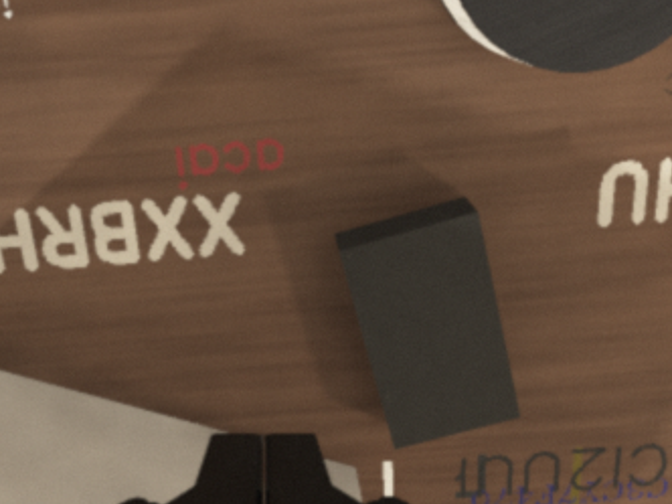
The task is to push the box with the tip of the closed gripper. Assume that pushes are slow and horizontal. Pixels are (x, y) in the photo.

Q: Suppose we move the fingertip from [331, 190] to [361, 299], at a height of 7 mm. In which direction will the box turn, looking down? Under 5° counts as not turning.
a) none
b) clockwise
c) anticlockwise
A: c
